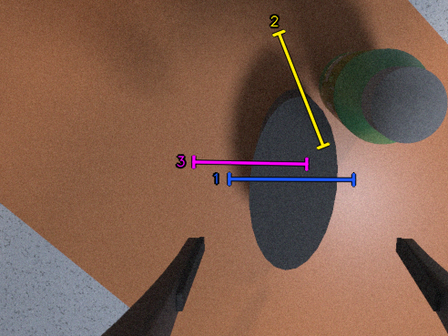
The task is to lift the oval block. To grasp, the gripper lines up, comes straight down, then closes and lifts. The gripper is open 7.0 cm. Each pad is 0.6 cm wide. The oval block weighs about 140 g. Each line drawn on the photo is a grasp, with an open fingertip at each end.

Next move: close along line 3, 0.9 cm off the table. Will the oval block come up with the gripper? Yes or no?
No
